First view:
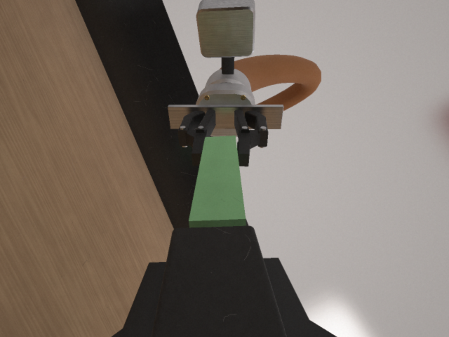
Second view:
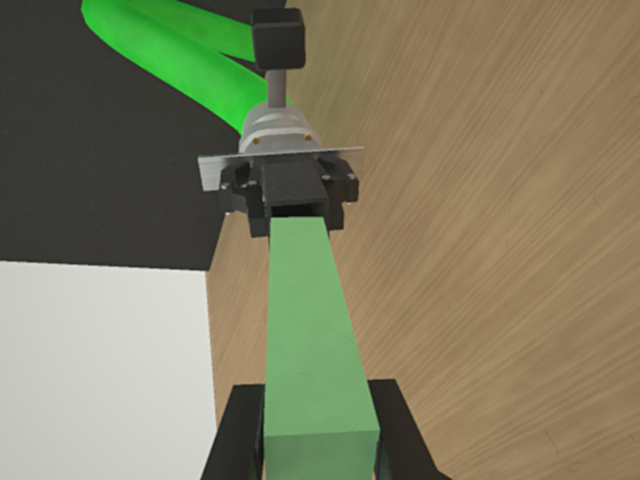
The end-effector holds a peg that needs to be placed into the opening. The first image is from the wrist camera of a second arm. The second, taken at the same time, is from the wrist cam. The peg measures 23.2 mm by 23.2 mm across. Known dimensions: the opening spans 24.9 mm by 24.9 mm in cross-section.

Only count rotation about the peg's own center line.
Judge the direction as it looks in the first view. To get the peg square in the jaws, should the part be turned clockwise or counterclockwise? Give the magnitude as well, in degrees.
clockwise, 2.7 degrees
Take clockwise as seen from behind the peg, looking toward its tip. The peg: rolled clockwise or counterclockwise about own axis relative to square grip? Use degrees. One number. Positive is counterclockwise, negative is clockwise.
-2.7
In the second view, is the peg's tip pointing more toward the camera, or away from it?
away
